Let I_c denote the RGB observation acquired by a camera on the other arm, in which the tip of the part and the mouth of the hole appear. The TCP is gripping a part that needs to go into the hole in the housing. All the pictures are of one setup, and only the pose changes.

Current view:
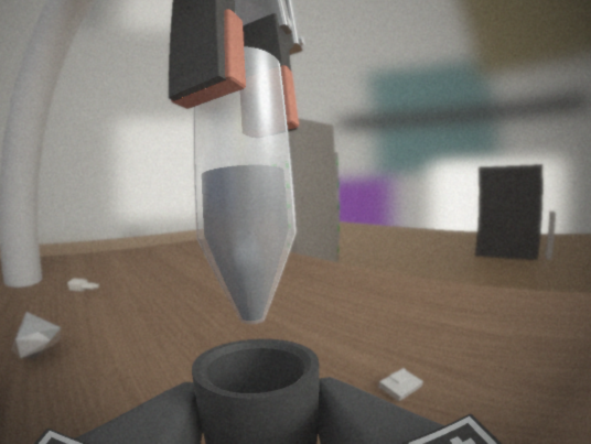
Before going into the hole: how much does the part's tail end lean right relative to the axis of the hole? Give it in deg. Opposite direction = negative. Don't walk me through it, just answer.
-0.1

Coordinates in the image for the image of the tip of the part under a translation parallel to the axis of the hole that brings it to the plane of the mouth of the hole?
(255, 363)

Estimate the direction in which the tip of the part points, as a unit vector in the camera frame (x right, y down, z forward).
[0.06, 0.99, -0.16]

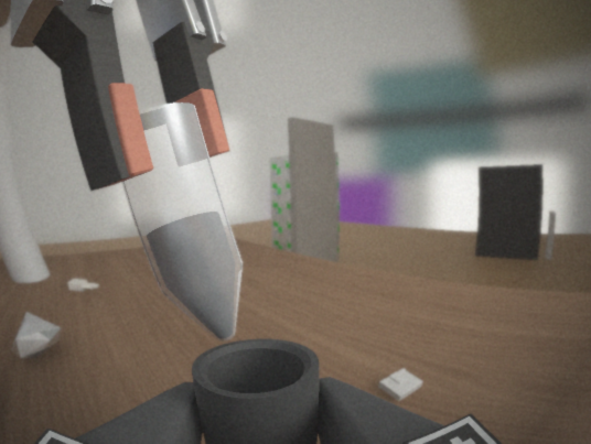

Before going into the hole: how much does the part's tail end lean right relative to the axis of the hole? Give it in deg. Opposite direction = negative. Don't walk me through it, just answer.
-13.8

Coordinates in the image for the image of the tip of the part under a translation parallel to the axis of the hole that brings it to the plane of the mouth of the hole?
(226, 344)

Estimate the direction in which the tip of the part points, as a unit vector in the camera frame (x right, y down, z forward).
[0.28, 0.96, 0.09]

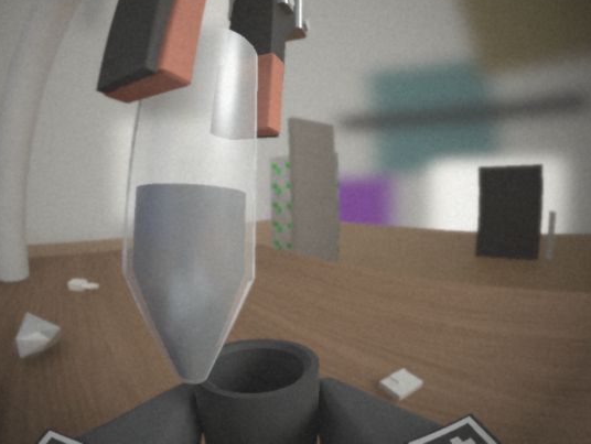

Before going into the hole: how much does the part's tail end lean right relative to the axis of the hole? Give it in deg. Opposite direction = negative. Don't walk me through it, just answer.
4.7

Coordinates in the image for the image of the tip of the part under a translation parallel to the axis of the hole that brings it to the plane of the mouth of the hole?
(196, 402)

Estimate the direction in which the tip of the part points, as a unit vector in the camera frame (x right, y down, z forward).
[-0.01, 0.98, -0.19]

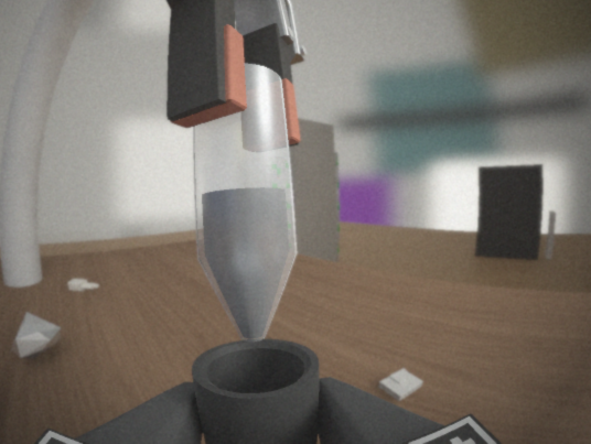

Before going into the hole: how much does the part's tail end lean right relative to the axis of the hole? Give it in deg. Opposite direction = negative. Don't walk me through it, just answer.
0.0

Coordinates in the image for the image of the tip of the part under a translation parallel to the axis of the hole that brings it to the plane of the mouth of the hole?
(255, 363)

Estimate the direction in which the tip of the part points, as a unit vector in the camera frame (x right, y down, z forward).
[0.06, 0.99, -0.16]

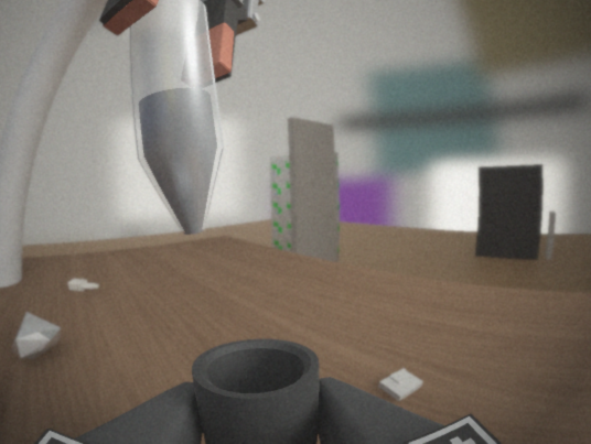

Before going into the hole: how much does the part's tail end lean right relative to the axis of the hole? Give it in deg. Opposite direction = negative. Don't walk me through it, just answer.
-6.6

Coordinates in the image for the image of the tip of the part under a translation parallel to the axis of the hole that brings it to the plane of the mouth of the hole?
(204, 351)

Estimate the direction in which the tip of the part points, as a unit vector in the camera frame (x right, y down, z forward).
[0.15, 0.99, 0.02]
